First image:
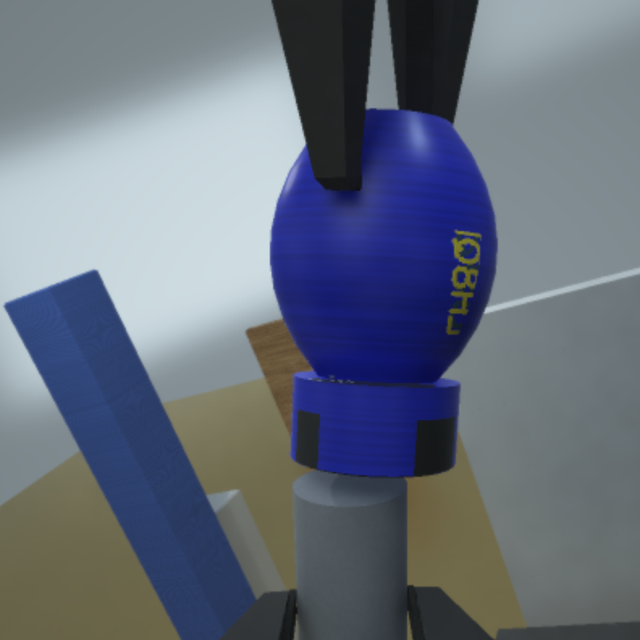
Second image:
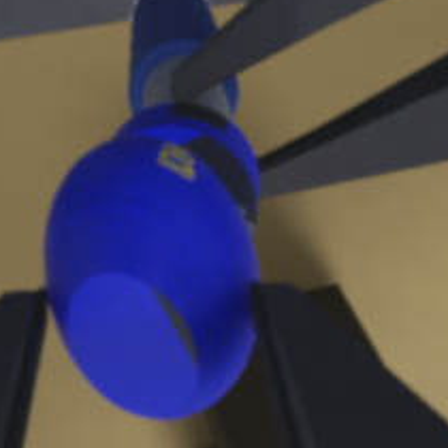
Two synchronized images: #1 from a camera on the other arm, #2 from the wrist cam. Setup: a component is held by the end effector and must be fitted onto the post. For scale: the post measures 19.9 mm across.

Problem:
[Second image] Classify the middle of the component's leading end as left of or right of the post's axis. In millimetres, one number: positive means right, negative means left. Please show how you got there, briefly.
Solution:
Leading end at [180, 177], post at [197, 183]
Gap along the axis ≈ 3.9 mm
Pushed straight on, it lands at [179, 169]
Its miss has a component of 16.3 px left
Scale that way ≈ 5.36 px/mm
Offset = 16.3 / 5.36 = 3.0 mm
So: -3.0
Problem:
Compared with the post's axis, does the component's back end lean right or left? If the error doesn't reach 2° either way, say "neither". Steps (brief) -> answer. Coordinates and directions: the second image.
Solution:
Leading end at [180, 177]
50 mm back along its center line: [140, 317]
If it were straight, that would be at [196, 317]
The difference has a component of 55.1 px left
At about 7.72 px/mm, that's 55.1 / 7.72 = 7.1 mm
Its back end leans asin(7.1 / 50) = 8° that way, so its leading end points right
So: left
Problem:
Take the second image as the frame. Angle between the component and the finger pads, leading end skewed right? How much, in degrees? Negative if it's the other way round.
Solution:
8
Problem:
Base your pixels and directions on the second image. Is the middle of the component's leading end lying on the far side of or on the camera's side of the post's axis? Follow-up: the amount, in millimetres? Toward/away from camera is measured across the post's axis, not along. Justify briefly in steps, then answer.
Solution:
The second image: leading end at [180, 177], post at [197, 183]
The first image: leading end at [372, 459], post at [350, 484]
Let g be the gap along the axis, d the offset away from the second image's camera, and s the offset to the right in the second image
s ≈ -3.0 mm
In the second image it looks -1.6 mm out along the axis: 0.37 g + 0.93 d + 0.02 s = -1.6
In the first image it looks 4.2 mm out along the axis: 0.93 g + 0.13 d - 0.33 s = 4.2
Solving: g = 3.9 mm, d = -3.2 mm
So: 3.2 mm to the camera's side
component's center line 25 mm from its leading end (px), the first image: [380, 315]
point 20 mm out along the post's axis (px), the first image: [348, 371]
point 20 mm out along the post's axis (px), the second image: [204, 227]
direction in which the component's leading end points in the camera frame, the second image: [0.09, -0.20, 0.98]
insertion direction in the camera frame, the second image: [-0.05, -0.20, 0.98]
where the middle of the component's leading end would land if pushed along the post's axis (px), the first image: [373, 480]
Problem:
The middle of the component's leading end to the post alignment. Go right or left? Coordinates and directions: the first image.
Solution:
left
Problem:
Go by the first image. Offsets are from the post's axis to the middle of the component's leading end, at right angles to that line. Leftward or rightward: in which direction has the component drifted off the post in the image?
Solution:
Rightward
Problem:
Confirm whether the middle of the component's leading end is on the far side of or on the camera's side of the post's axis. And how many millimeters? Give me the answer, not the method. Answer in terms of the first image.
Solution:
1.8 mm to the far side
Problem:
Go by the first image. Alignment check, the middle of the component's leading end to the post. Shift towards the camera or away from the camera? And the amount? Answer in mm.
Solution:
1.8 mm towards
